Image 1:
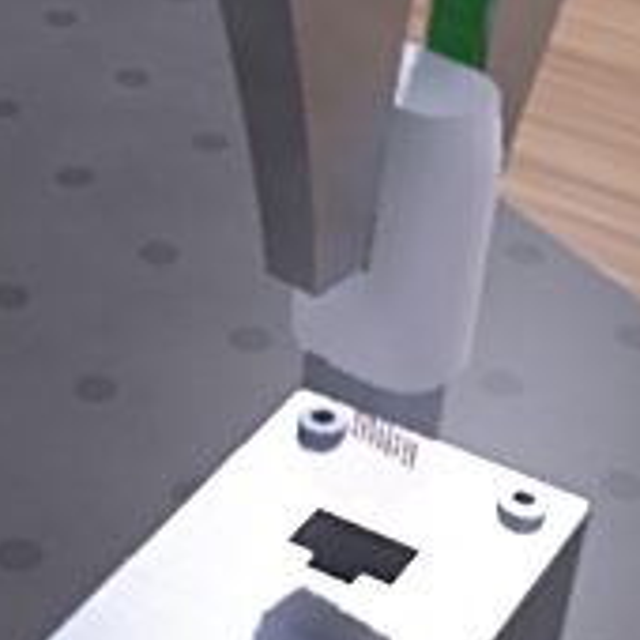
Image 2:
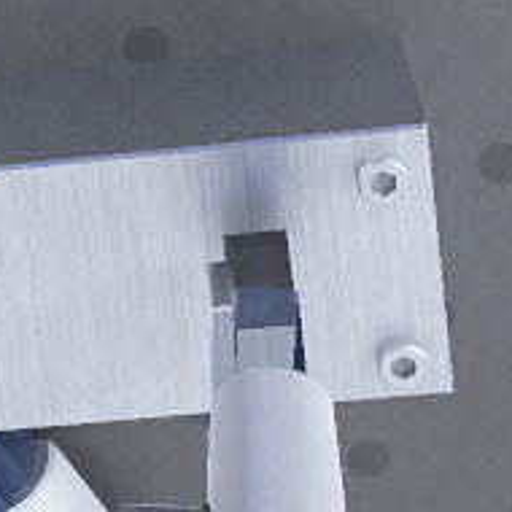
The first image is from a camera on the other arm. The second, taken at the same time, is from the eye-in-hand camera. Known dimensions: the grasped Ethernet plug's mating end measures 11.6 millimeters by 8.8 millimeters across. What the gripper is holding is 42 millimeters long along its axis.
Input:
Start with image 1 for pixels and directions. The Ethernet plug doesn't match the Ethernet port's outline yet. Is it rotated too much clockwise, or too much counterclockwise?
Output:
It's rotated too much clockwise.
